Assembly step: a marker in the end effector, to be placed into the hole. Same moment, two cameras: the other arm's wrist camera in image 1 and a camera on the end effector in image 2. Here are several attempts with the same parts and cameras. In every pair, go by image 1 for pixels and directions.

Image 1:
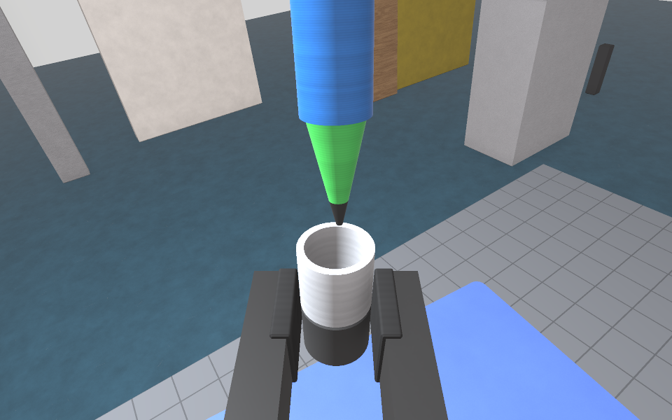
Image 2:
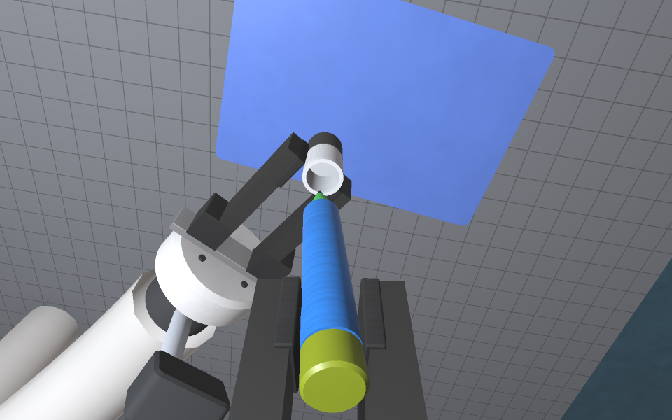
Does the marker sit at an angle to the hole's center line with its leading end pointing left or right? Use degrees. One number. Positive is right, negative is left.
2

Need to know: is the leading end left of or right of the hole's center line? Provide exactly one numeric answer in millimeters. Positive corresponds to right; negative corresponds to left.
1.1

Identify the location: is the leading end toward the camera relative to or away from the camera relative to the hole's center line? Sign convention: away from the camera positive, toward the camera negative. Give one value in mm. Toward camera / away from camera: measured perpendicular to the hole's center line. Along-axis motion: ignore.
-3.3

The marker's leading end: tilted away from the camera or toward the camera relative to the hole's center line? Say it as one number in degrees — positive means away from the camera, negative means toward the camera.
-7
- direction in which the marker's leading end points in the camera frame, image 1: [0.03, 0.87, 0.48]

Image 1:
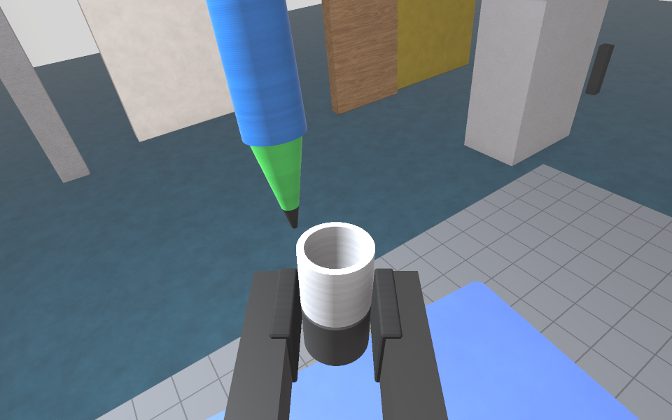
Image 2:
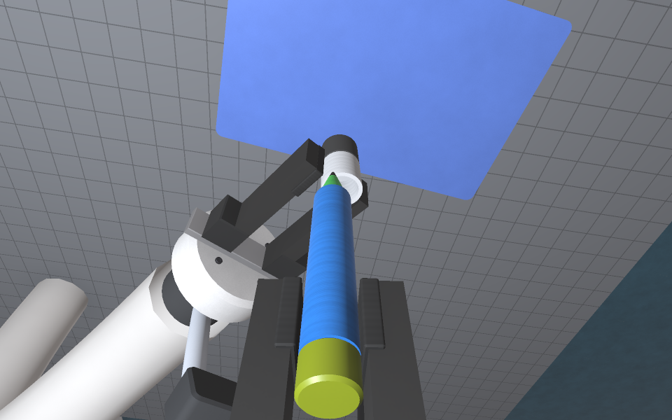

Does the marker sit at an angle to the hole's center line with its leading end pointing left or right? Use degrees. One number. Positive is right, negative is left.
6

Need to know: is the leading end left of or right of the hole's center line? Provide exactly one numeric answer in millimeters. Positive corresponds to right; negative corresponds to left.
-11.8

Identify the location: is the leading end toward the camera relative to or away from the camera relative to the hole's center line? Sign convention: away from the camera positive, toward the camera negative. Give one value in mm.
7.0

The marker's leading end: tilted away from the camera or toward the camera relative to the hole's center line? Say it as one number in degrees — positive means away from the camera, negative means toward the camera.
-5
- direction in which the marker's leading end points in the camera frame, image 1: [0.12, 0.85, 0.51]
